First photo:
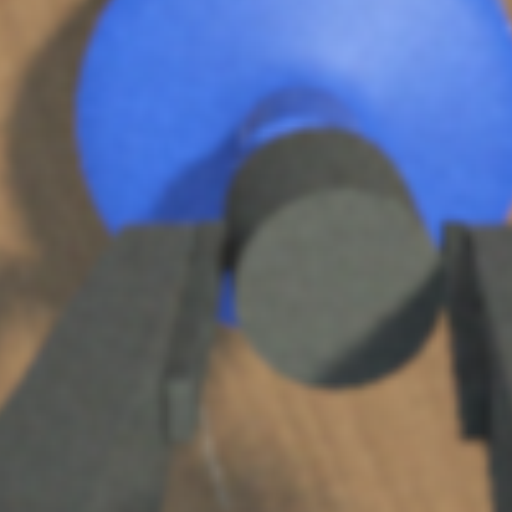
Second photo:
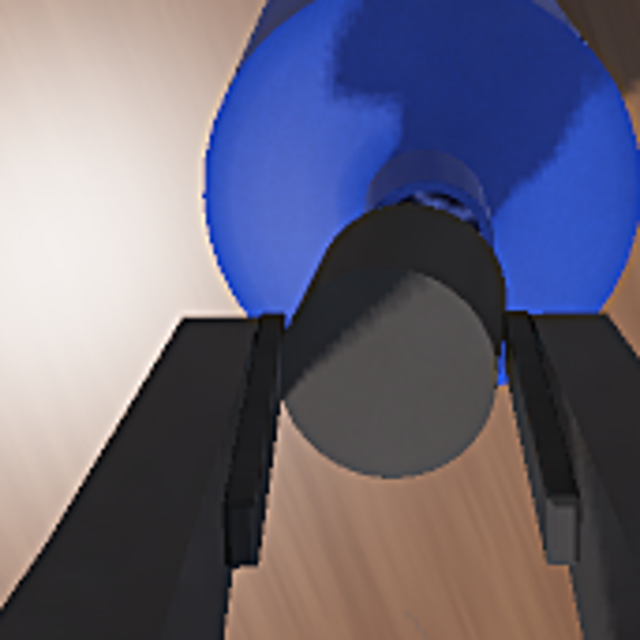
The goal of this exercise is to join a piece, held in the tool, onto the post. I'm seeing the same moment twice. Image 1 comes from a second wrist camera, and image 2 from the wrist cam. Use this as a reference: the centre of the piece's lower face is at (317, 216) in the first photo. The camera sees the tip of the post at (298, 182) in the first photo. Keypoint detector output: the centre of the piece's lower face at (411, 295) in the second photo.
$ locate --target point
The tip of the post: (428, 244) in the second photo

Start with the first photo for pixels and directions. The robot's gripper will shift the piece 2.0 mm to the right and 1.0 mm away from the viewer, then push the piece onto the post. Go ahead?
Not yet. That move goes the wrong way. Swing the piece's tail end 7° to the left, pivoting on its leading end. Shift the piece 2.0 mm to the left and 1.0 mm away from the viewer. Then push it straight on.
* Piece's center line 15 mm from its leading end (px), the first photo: (334, 272)
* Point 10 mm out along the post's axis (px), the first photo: (295, 214)
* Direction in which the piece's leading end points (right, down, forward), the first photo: [-0.12, -0.33, 0.94]
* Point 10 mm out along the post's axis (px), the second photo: (432, 275)
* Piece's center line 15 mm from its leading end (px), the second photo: (393, 353)
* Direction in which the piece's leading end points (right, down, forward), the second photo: [0.11, -0.16, 0.98]
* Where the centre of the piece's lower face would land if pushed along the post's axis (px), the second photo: (408, 252)
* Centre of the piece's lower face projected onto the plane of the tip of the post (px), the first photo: (319, 174)
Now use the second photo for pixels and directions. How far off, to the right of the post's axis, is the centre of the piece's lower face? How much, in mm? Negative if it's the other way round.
-2.1
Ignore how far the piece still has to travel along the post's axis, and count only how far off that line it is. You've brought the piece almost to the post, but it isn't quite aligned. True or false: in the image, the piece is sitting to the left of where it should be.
True
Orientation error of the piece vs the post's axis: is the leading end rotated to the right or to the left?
Right
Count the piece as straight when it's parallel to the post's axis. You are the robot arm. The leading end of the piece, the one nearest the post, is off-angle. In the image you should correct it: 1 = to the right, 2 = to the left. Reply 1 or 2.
2
